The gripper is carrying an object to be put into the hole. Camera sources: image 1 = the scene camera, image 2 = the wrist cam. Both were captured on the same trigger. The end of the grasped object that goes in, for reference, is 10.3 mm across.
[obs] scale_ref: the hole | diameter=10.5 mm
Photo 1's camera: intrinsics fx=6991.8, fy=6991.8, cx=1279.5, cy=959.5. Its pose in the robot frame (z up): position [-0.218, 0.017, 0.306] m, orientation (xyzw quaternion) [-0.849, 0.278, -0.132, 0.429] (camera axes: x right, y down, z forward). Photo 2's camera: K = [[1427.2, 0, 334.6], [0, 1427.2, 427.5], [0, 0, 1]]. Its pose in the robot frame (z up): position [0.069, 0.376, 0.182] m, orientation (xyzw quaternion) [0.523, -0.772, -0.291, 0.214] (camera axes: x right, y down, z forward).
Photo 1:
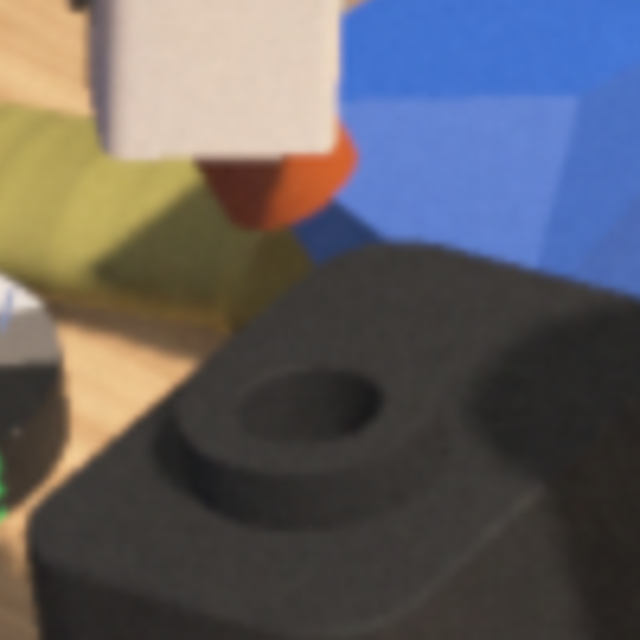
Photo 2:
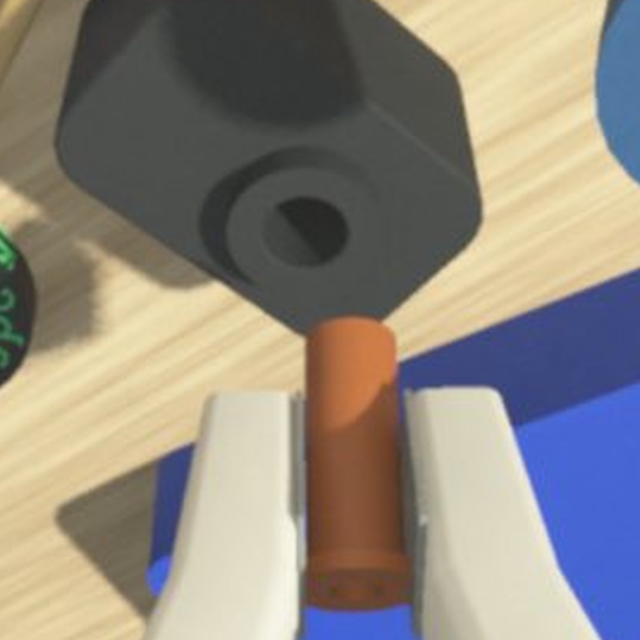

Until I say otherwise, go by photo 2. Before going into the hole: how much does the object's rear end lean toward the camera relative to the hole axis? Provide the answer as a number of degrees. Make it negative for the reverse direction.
-22
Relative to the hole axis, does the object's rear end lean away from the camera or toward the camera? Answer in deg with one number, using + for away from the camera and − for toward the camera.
+22
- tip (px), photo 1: [291, 182]
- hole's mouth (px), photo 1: [308, 403]
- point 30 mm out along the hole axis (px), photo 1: [267, 40]
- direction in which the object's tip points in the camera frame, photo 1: [0.37, 0.69, 0.62]
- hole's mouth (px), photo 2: [304, 234]
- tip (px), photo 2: [350, 341]
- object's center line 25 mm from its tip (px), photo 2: [355, 549]
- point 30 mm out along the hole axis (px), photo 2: [307, 394]
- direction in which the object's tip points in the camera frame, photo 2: [-0.02, -0.90, 0.44]
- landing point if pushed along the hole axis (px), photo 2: [344, 233]
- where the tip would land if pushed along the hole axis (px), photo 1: [320, 437]
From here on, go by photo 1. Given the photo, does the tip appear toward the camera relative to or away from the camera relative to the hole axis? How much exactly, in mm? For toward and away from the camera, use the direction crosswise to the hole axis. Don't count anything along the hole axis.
toward, 4.9 mm
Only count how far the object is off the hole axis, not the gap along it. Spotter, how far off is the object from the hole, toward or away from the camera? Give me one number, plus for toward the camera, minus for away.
+4.9 mm
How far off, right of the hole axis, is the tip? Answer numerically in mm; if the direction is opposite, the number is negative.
+0.6
